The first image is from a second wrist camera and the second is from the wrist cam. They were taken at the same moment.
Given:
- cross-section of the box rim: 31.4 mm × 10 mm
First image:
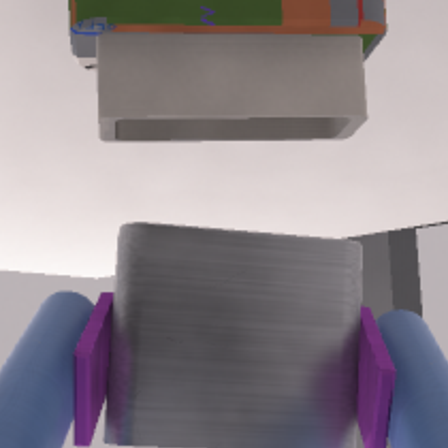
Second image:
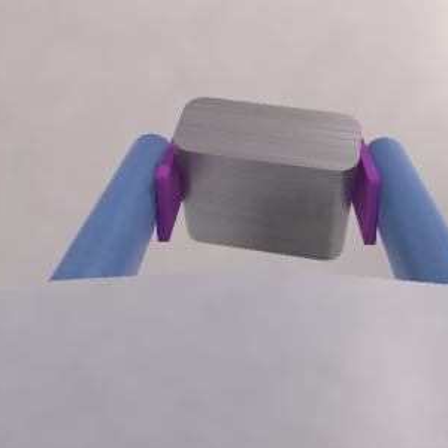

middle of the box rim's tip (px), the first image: (231, 129)
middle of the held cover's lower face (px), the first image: (239, 239)
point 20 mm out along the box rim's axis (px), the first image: (240, 295)
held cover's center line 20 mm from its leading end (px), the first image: (232, 368)
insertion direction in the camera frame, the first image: [-0.05, -0.99, 0.12]
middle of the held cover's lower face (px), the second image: (266, 223)
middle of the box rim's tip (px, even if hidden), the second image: (274, 372)
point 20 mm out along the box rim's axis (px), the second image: (265, 326)
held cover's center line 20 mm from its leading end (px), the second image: (267, 169)
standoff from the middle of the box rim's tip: 8 mm
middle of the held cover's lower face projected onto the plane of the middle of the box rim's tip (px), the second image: (269, 243)
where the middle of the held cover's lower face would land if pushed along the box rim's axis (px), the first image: (236, 188)
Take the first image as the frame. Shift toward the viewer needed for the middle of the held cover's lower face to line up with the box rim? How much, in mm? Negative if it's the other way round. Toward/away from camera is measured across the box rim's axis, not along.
32
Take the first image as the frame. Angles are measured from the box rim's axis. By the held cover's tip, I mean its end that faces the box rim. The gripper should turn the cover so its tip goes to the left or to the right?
So the tip goes to the left.
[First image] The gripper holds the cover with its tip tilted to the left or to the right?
The tip is tilted to the right.
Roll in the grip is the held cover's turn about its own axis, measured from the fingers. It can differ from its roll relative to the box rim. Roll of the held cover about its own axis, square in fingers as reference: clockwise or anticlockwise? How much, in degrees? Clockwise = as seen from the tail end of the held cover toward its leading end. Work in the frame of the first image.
8.7 degrees clockwise
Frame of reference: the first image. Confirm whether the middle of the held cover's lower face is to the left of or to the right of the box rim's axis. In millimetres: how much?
0 mm
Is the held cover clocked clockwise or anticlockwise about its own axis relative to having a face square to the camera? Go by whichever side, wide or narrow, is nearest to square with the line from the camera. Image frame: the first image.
clockwise
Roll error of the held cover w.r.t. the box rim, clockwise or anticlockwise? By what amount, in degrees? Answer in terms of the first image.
2.0 degrees clockwise
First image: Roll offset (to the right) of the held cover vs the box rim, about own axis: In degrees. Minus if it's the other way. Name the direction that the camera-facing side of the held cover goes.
2.0
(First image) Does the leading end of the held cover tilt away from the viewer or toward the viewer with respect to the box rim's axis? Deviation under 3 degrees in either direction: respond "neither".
neither
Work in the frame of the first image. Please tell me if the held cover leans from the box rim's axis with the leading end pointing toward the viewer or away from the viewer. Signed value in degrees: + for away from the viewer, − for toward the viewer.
1.0
